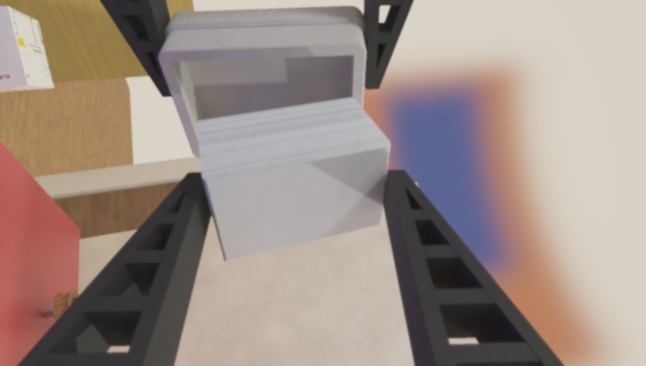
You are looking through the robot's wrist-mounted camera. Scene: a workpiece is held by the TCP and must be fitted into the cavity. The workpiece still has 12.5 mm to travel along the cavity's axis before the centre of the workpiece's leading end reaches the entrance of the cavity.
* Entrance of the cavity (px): (270, 108)
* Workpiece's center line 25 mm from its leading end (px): (301, 196)
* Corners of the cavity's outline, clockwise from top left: (171, 61), (354, 55), (350, 147), (202, 152)
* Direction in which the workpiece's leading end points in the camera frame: [-0.29, -0.59, 0.75]
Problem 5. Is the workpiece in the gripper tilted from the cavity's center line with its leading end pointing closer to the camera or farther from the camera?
Farther
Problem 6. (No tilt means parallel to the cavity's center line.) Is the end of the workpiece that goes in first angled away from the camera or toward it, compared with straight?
away
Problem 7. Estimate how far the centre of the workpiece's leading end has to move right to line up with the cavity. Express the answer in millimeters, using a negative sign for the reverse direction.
-4.9
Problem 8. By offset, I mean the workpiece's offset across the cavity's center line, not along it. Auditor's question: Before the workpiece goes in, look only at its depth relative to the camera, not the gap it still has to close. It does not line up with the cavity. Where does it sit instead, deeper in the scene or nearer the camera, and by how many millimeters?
Deeper in the scene, 5.9 mm
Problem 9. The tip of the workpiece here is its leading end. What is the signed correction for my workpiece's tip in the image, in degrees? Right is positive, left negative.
14°
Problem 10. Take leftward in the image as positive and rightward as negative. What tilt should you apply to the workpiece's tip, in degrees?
-14°
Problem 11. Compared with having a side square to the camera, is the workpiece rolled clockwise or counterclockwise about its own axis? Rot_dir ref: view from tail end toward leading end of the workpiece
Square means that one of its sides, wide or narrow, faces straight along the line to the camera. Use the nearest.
Clockwise
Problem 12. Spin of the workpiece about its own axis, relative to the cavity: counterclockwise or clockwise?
Clockwise
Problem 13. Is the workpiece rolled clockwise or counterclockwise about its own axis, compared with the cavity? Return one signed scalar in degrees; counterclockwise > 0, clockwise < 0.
-2
